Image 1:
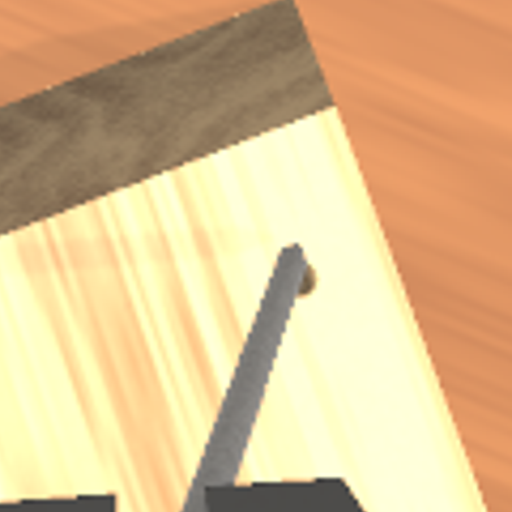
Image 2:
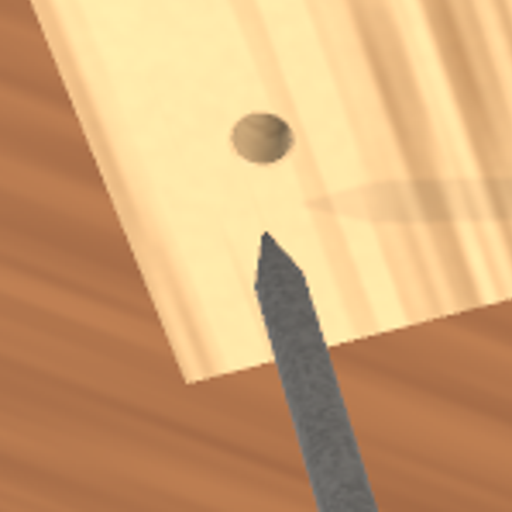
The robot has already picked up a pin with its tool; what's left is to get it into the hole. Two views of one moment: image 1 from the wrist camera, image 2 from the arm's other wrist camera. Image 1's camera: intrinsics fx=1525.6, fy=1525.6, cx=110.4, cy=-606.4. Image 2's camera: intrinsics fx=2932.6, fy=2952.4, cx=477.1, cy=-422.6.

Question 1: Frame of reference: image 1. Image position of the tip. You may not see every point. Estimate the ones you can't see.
[298, 244]

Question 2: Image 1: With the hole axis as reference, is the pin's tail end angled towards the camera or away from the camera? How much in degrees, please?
7 degrees towards

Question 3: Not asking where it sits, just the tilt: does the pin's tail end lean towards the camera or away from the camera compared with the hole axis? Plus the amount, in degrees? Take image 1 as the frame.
7 degrees towards

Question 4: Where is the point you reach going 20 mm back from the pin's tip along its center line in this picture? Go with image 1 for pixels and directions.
[253, 371]

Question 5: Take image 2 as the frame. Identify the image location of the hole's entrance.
[261, 141]

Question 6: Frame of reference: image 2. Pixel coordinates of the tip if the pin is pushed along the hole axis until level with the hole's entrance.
[267, 208]

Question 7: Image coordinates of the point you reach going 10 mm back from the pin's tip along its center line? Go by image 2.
[315, 402]

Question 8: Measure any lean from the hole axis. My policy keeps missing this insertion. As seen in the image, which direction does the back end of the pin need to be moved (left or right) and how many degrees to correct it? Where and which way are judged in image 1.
Right, 13 degrees

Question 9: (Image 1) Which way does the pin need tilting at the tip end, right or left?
Left

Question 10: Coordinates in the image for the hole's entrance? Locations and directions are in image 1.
[300, 279]

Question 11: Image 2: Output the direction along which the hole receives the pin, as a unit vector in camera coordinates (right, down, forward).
[-0.01, -0.37, 0.93]

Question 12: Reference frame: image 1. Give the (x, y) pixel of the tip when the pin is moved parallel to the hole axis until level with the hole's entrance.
[295, 233]

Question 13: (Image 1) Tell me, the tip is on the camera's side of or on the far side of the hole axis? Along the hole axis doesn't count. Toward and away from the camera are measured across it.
Camera's side

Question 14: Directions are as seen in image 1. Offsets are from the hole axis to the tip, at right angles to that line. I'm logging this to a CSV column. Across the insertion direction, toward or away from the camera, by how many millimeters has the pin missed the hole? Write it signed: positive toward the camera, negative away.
3

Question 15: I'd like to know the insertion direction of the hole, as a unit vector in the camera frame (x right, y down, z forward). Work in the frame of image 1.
[0.01, 0.11, 0.99]

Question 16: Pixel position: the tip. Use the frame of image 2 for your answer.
[265, 235]

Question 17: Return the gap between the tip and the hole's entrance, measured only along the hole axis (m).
0.002

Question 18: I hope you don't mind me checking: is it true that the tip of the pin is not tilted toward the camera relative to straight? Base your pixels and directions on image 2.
No
